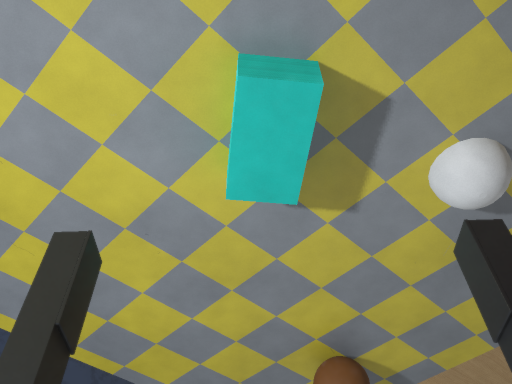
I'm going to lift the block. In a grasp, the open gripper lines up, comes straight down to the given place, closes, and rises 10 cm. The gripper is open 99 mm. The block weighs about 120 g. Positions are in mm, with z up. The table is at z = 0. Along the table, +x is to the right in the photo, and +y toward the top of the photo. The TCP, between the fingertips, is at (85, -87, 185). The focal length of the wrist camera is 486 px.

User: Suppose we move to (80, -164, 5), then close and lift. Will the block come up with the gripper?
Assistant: Yes

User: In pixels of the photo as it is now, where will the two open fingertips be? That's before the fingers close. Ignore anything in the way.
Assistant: (177, 128) and (327, 124)

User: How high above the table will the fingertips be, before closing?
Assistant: 5 mm

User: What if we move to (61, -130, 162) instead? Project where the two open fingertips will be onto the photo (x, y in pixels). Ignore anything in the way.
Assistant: (70, 282) and (340, 274)

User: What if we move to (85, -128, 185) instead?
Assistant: (123, 332) and (425, 324)

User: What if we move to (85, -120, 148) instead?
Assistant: (138, 236) and (401, 228)
